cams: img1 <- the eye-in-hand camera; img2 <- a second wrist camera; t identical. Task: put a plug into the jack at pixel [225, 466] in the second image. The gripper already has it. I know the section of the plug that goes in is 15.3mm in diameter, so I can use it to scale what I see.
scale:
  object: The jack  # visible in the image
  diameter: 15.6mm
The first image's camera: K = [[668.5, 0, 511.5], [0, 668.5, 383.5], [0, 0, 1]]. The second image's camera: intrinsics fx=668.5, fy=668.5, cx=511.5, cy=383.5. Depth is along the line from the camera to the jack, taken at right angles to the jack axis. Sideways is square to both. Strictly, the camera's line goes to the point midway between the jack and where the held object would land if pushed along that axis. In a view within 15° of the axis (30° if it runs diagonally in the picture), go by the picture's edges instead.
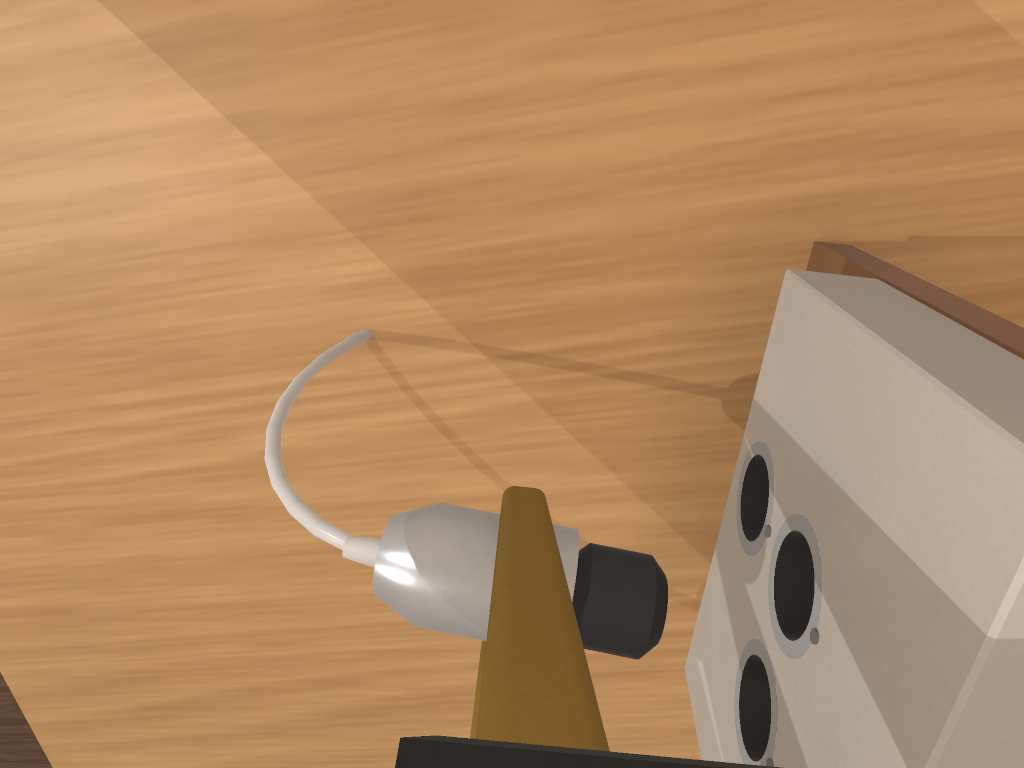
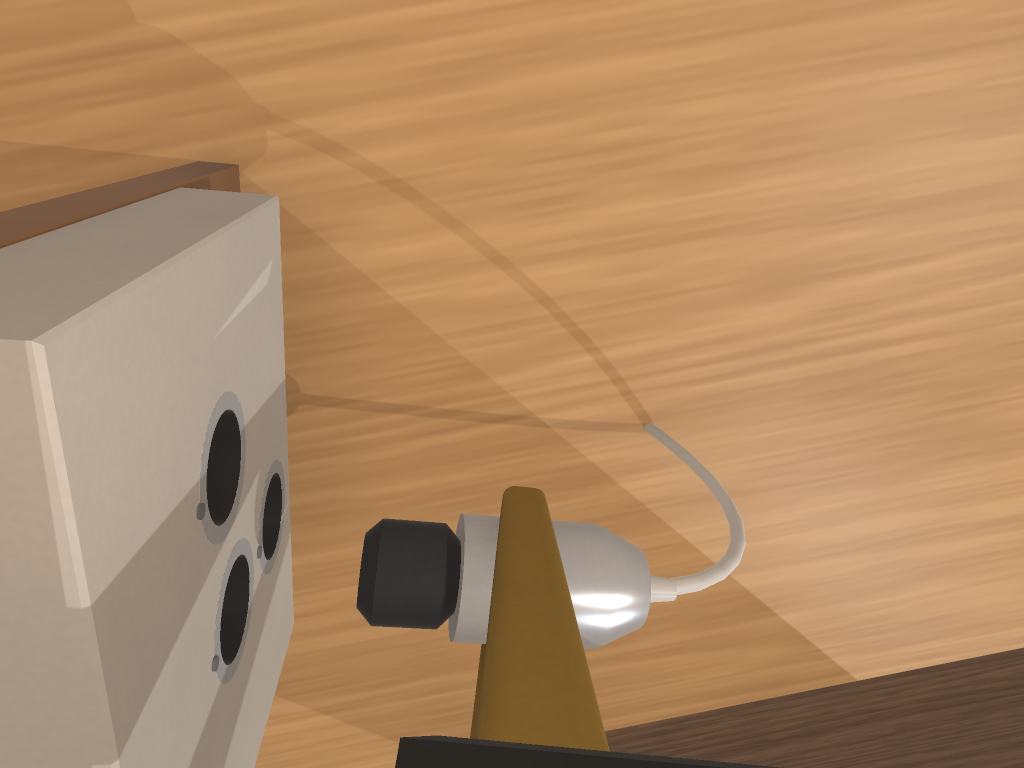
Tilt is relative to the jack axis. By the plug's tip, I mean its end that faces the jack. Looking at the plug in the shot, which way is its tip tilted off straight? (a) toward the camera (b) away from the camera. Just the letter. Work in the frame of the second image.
a
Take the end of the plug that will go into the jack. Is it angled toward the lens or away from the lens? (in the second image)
Toward the lens
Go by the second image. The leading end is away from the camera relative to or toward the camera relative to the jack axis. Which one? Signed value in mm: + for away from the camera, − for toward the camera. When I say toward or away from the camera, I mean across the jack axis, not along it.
+9.1
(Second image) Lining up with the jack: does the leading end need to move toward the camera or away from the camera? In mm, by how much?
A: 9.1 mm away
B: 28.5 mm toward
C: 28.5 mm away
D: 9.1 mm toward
D
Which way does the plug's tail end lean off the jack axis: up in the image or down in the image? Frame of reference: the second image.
Down
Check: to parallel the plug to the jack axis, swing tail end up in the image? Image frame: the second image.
Yes
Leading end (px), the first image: [658, 608]
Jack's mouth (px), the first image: [754, 706]
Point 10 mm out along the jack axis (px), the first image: [691, 696]
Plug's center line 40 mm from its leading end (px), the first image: [399, 557]
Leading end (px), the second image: [361, 569]
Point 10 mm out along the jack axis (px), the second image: [301, 469]
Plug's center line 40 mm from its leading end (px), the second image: [621, 586]
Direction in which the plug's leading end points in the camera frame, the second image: [-0.98, -0.11, -0.15]
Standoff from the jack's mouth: 18.2 mm
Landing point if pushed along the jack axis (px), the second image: [232, 568]
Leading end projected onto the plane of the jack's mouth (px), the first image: [780, 626]
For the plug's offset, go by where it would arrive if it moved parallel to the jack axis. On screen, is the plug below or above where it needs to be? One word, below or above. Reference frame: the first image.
above
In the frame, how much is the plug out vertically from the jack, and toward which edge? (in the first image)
12.0 mm, toward the top edge
